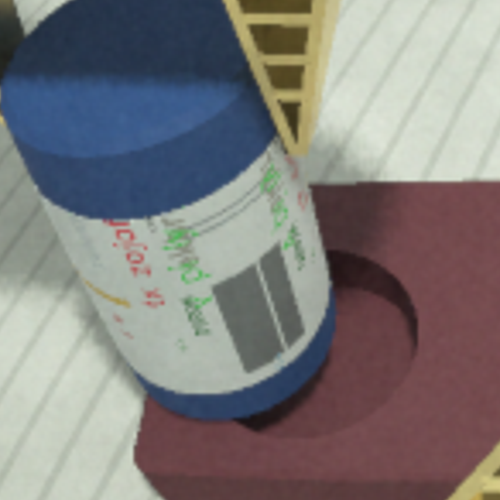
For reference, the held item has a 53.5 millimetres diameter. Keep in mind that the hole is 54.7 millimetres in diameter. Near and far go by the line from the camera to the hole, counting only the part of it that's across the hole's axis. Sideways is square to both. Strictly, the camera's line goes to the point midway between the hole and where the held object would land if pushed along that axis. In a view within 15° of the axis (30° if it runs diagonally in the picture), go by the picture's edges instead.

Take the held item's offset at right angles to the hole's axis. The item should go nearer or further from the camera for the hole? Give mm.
Nearer, 10.8 mm.

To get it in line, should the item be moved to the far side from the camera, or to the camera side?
To the camera side, 10.8 mm.

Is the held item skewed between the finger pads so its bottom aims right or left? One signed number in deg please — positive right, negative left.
-2

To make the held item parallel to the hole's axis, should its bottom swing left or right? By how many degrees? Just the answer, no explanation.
2° right

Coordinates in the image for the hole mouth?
(306, 338)

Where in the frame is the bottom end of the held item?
(231, 328)

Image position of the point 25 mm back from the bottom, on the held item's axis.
(206, 263)

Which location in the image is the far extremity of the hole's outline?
(271, 259)

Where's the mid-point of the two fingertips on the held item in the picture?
(163, 135)

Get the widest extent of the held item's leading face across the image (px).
197

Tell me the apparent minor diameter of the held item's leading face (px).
158

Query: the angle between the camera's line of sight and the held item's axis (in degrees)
39

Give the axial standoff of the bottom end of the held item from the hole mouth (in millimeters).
1.1

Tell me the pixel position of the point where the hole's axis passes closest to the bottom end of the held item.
(305, 335)

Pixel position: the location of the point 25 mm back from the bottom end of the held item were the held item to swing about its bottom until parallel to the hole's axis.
(202, 264)

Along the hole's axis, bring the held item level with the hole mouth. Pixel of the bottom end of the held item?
(232, 331)
